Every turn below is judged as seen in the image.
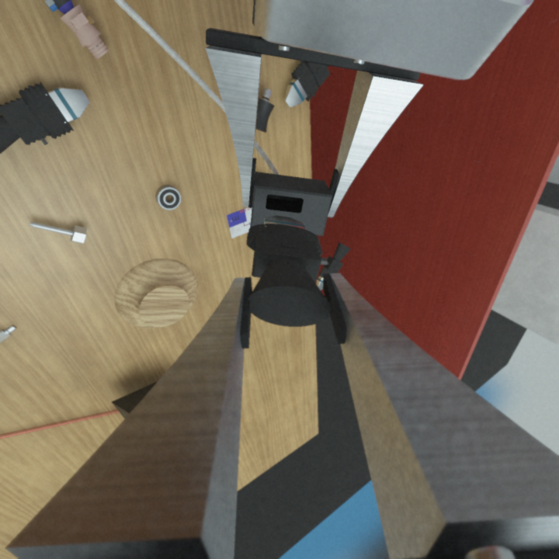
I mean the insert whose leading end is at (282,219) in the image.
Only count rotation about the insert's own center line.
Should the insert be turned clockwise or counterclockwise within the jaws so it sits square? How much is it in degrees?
counterclockwise, 11°
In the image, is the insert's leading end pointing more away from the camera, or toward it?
away
